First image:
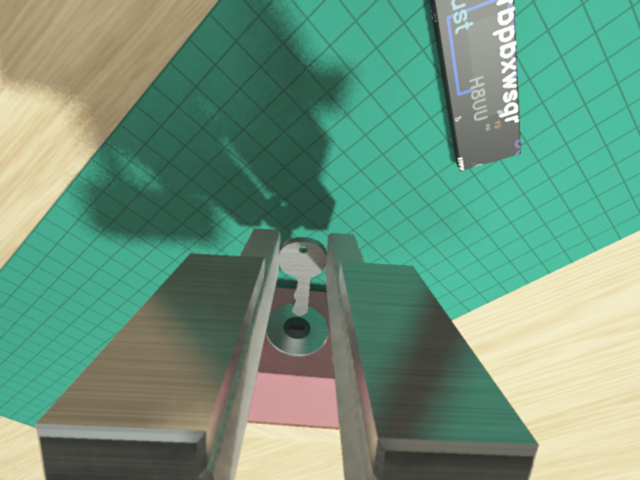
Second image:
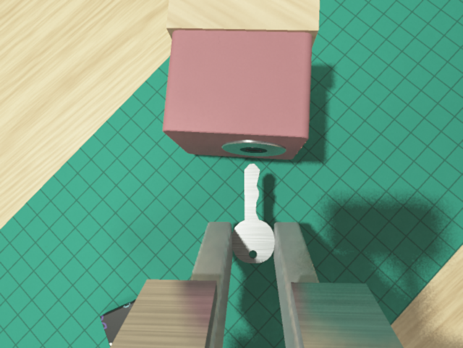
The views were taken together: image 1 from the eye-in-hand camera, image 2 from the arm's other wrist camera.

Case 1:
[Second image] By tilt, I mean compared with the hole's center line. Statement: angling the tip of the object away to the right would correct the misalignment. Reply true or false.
true
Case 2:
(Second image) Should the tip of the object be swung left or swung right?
It should be swung right.
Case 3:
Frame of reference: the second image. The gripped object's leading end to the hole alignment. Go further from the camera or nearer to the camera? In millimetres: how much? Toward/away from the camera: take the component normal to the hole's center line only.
3.5 mm nearer
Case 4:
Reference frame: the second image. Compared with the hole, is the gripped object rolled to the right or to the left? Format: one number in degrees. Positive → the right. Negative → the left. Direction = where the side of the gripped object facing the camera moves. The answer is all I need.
0
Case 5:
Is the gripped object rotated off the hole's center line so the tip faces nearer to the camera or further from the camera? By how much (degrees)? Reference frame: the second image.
0°
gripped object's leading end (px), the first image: (299, 313)
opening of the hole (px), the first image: (297, 327)
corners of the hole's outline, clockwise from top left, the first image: (289, 324), (305, 326), (305, 330), (288, 329)
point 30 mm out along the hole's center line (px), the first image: (304, 286)
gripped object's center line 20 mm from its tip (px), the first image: (301, 285)
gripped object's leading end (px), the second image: (252, 164)
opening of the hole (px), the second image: (253, 150)
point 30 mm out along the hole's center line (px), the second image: (249, 211)
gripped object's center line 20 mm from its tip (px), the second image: (252, 204)
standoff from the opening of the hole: 6.6 mm
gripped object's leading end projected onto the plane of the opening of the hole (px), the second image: (252, 151)
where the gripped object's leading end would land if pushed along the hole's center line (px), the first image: (298, 322)
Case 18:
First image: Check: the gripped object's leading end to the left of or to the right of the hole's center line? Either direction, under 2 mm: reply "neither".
neither
